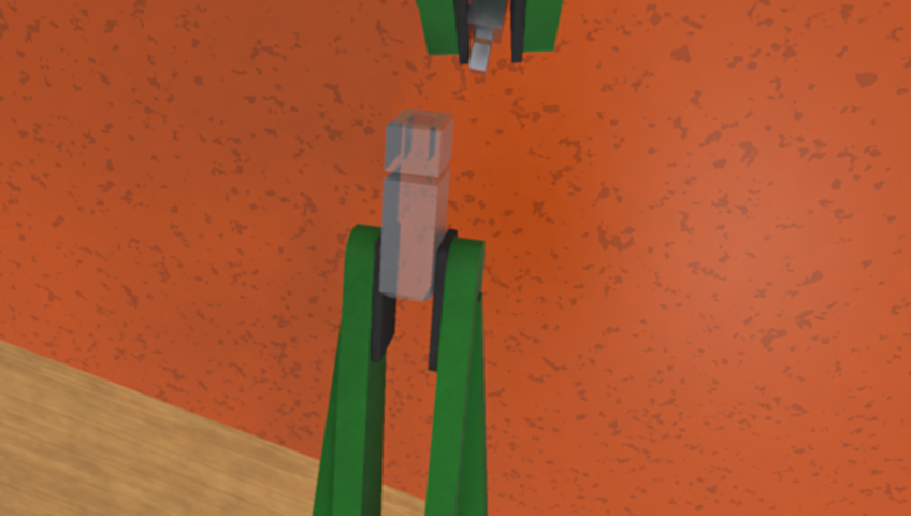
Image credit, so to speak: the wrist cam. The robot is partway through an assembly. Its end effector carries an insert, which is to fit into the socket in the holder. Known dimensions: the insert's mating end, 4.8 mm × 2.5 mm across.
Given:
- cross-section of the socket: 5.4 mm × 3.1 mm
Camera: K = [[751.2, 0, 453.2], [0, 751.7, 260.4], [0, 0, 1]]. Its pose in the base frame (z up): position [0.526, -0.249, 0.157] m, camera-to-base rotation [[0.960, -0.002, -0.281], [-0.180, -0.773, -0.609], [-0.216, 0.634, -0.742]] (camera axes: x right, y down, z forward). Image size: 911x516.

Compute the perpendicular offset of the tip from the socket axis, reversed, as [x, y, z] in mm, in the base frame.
[-4.0, 4.3, 10.9]
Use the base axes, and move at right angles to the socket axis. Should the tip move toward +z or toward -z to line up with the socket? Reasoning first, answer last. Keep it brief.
Move to the right ≈ -6.9 mm, along [0.95, -0.25, -0.18]
Move away from the viewer ≈ -10.3 mm, along [-0.25, -0.25, -0.94]
z: -6.9 × -0.18 + -10.3 × -0.94 = 10.9 mm
=> +z
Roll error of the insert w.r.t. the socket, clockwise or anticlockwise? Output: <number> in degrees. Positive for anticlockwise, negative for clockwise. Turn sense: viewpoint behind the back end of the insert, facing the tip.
4
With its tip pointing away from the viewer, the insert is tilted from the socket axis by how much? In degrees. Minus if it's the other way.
-17
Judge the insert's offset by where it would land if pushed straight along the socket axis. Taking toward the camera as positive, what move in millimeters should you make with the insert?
10.3 mm
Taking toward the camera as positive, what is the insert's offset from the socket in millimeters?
-10.3 mm
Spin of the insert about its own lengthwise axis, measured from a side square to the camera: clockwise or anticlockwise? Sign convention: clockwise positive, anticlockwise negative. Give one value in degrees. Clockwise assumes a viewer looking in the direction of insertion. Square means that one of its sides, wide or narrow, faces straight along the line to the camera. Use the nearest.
3
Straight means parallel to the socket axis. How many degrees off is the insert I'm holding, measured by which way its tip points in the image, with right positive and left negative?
-6°
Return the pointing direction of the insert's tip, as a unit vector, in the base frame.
[-0.21, -0.79, 0.58]
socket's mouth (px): [421, 117]
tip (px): [477, 71]
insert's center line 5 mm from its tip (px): [484, 34]
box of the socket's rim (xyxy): [404, 111, 437, 123]
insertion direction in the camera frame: [-0.08, 0.92, 0.40]
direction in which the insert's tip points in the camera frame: [-0.18, 0.98, 0.11]
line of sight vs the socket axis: 77 degrees
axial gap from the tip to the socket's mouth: 4.5 mm
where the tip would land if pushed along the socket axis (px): [474, 105]
